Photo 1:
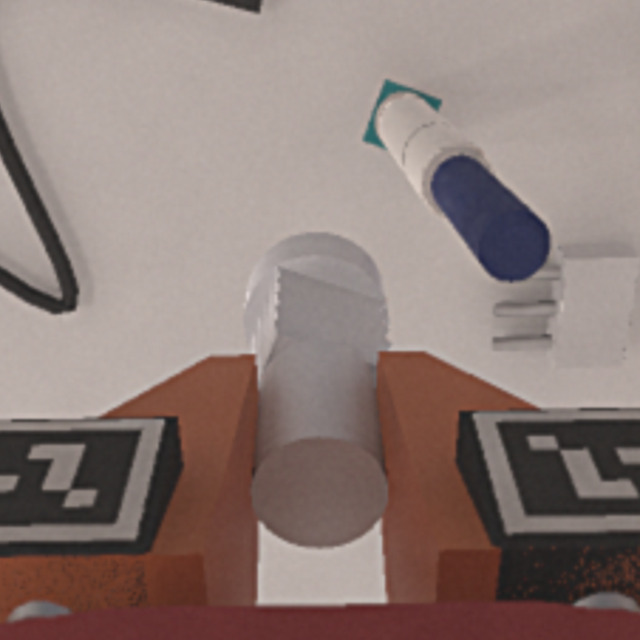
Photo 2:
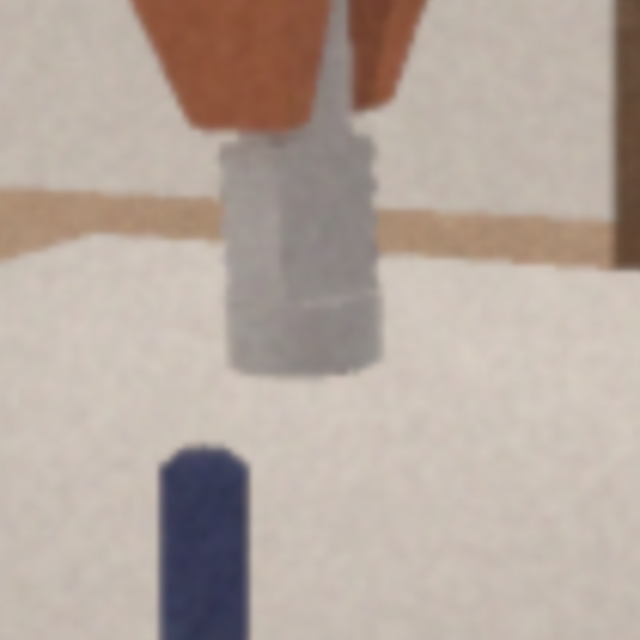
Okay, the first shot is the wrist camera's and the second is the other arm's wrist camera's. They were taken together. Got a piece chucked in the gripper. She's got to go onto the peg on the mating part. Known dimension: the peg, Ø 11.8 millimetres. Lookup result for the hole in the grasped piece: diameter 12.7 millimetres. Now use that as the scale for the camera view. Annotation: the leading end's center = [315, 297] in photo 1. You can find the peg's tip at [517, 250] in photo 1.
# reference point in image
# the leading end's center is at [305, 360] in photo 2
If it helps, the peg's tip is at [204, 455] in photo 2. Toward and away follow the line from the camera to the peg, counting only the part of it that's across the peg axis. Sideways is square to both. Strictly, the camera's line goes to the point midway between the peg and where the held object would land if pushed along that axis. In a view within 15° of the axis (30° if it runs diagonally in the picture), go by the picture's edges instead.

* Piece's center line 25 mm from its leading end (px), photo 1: [317, 372]
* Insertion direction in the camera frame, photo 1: [-0.03, -0.47, 0.88]
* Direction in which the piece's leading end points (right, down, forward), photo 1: [0.01, -0.55, 0.83]
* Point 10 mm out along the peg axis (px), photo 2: [204, 379]
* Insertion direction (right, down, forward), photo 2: [0.02, 0.93, 0.37]
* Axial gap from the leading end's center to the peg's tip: 3 mm
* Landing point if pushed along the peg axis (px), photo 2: [305, 379]
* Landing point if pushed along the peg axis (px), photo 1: [314, 292]

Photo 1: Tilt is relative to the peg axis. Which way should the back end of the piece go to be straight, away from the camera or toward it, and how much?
Toward the camera, 4 degrees.

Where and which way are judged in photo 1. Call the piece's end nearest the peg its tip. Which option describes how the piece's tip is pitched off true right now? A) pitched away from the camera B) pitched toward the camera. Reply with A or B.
B

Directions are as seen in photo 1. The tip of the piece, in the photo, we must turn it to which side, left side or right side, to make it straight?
left

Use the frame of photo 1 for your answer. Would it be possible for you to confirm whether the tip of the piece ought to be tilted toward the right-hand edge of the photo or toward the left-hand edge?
It ought to be tilted toward the left-hand edge.

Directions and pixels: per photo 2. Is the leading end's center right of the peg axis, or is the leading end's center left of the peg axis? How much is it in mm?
13 mm right

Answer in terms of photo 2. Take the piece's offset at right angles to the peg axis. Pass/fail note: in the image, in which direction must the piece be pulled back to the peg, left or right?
Left

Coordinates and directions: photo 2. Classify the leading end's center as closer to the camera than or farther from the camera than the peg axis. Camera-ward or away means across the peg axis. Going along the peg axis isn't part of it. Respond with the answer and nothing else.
Farther

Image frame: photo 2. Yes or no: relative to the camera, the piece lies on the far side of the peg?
Yes

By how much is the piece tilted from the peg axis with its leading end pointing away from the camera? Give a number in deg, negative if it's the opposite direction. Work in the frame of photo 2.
-5

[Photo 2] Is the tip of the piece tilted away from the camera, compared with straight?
No
